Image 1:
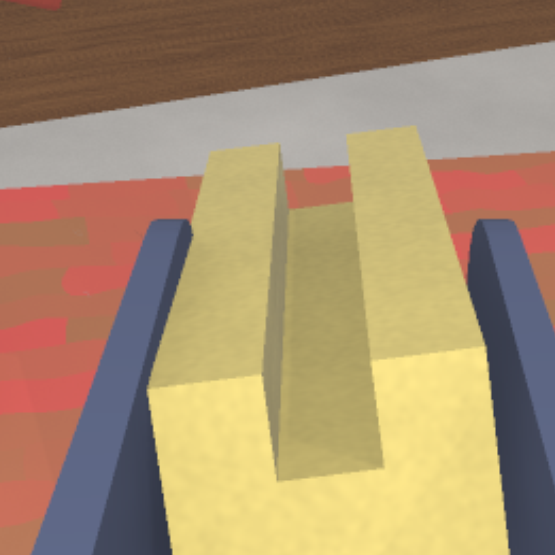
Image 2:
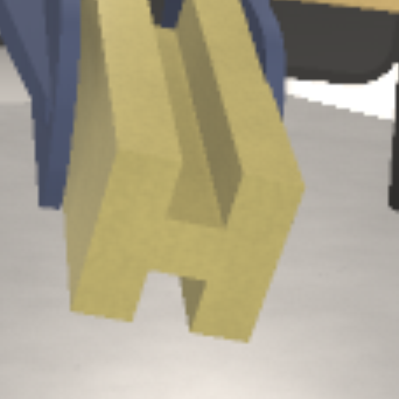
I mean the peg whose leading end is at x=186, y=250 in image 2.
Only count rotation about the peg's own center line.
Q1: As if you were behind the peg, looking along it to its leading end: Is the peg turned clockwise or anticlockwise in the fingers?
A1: anticlockwise
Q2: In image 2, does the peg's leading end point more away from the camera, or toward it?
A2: toward
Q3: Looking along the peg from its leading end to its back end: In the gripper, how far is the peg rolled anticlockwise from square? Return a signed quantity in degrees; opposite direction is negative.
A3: -7
